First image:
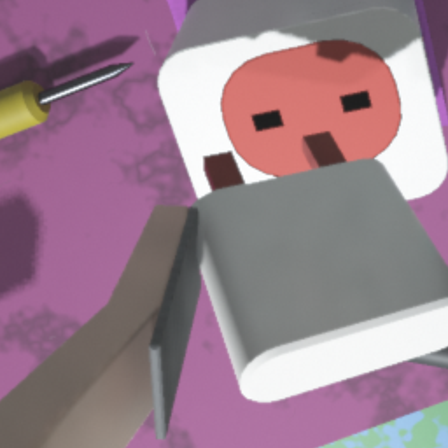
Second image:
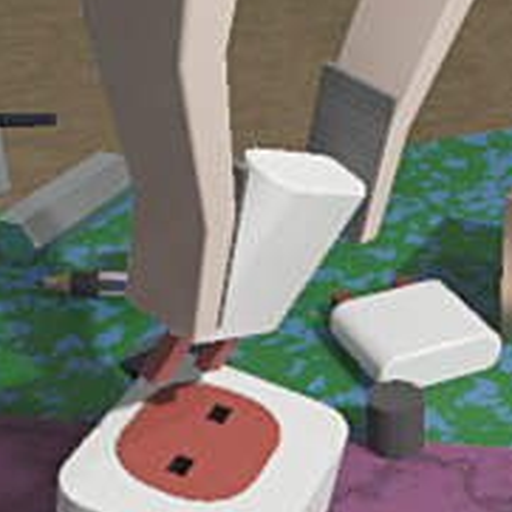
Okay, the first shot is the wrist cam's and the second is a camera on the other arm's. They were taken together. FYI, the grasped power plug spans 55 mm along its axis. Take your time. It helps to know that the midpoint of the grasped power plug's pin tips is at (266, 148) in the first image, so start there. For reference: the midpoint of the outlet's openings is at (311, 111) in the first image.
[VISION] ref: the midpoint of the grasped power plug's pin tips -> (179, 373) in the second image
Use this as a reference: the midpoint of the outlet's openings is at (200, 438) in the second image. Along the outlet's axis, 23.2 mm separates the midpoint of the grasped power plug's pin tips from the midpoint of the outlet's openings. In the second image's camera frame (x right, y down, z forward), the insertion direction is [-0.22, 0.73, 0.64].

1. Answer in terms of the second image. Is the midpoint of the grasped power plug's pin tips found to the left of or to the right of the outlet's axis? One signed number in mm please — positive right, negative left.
-7.0

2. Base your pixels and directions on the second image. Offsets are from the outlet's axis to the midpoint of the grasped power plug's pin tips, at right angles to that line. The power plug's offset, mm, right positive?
-7.0 mm

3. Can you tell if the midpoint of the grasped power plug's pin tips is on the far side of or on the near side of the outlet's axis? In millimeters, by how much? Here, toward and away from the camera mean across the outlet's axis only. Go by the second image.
5.8 mm to the near side

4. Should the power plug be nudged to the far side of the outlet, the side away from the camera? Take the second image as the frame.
Yes

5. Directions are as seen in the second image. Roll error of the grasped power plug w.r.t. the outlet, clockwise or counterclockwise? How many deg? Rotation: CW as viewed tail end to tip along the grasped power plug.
15° clockwise

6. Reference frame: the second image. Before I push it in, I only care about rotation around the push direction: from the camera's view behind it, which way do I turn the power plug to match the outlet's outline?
Counterclockwise

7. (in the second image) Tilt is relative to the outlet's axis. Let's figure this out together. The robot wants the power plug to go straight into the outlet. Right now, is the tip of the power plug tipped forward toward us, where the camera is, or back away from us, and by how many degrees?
Forward toward us, 13 degrees.

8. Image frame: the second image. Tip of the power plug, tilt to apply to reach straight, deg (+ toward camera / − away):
-13°

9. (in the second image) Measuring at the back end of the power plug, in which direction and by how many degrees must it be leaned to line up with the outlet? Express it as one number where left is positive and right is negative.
+22°

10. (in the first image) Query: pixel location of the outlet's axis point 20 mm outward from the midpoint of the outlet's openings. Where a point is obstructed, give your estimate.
(308, 152)

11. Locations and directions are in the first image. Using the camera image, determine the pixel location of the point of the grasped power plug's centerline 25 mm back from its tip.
(305, 228)

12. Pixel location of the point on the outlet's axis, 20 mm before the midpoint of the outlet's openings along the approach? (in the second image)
(211, 373)

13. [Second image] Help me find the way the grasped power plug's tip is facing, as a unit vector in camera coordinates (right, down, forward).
[-0.56, 0.74, 0.37]

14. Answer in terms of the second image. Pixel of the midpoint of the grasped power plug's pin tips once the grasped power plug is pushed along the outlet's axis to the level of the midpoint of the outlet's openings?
(168, 450)

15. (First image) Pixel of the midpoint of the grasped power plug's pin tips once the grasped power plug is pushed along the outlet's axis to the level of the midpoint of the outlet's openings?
(275, 100)

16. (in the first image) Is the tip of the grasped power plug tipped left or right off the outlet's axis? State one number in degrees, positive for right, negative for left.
-23

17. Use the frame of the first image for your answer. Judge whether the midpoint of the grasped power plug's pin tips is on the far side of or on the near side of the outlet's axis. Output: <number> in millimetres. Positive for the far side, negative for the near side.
-1.6

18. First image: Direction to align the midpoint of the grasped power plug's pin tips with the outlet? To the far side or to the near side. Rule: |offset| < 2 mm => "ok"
ok
